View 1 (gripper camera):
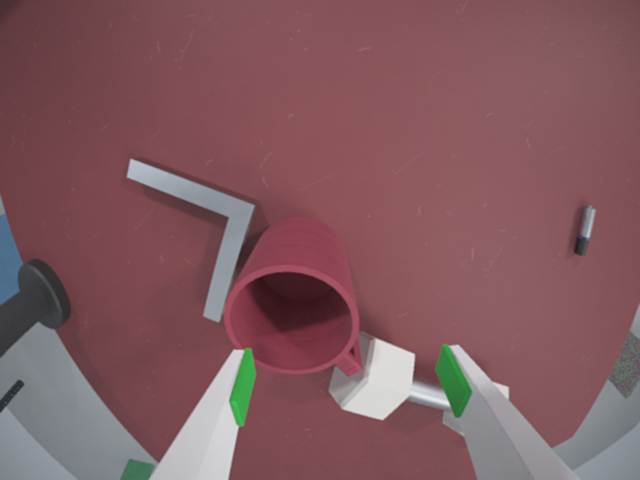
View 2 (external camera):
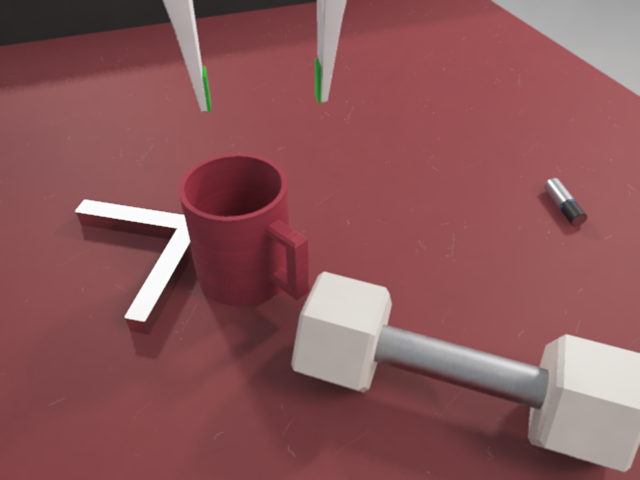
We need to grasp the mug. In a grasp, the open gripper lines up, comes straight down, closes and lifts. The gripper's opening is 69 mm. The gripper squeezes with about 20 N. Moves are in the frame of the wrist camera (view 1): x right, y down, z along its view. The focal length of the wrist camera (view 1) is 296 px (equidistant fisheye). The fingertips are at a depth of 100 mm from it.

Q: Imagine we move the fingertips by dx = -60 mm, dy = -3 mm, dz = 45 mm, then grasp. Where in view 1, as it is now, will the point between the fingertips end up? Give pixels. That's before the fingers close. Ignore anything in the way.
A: [225, 319]

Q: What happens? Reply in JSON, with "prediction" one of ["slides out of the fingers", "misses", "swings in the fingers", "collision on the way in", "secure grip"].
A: {"prediction": "misses"}

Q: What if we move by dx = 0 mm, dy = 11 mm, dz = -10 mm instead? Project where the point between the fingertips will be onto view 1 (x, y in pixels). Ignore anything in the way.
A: [350, 403]

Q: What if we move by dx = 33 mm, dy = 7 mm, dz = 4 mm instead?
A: [430, 368]

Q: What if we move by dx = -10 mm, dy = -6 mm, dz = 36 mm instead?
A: [319, 321]

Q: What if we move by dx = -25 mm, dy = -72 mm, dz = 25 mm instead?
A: [287, 175]
